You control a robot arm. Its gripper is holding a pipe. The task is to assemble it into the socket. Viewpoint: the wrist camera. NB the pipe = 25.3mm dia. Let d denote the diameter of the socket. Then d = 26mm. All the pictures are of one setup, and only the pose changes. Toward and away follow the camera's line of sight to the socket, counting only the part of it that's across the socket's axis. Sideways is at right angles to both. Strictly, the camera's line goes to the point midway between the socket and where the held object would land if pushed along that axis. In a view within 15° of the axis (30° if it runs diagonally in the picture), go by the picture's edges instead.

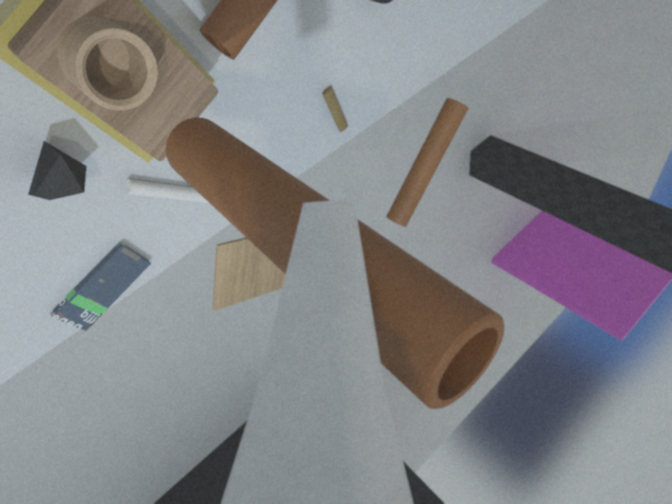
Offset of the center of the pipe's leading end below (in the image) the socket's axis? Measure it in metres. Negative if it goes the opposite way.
0.019

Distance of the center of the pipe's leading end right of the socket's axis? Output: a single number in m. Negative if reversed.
0.006

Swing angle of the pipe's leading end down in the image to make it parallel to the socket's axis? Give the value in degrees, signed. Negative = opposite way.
-3

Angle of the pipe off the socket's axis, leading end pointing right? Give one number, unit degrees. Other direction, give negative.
3
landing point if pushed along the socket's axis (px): x=144, y=109

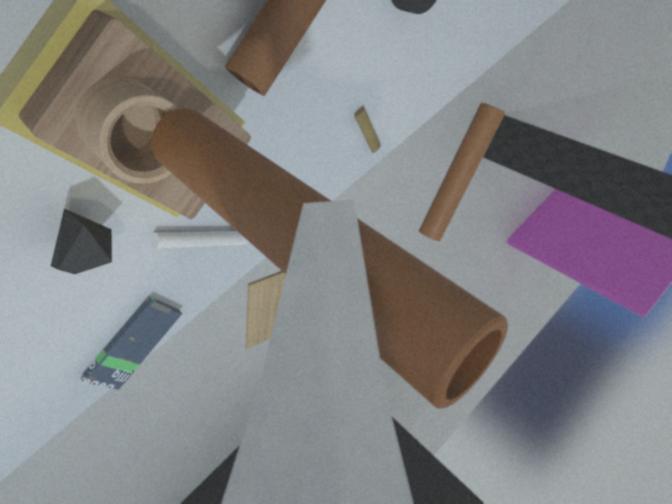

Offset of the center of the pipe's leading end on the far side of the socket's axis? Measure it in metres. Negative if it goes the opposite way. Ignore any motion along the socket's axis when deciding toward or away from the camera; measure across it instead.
0.010

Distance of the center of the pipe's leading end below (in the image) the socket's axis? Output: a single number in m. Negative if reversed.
-0.008

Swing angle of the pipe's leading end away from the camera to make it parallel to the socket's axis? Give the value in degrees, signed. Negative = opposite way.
0

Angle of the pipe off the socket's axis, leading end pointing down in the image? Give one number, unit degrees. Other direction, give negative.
-1
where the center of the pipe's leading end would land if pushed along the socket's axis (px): x=180, y=138

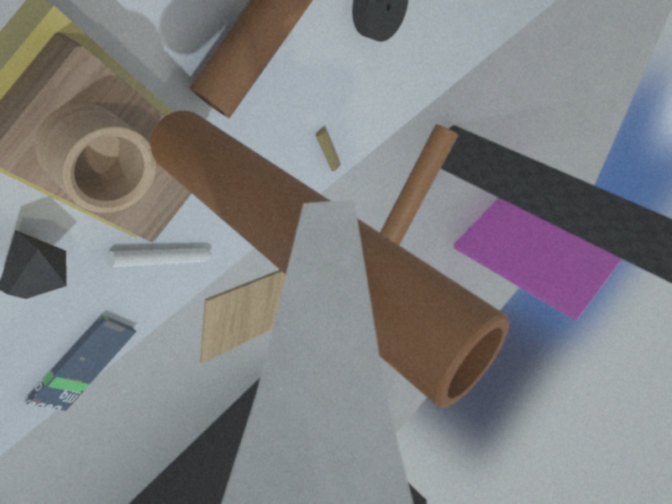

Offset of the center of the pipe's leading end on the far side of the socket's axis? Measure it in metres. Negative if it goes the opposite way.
0.012

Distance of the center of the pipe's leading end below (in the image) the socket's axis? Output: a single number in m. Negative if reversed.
-0.025

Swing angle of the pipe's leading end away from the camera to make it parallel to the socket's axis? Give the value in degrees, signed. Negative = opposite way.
-5
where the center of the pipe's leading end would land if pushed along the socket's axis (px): x=176, y=138
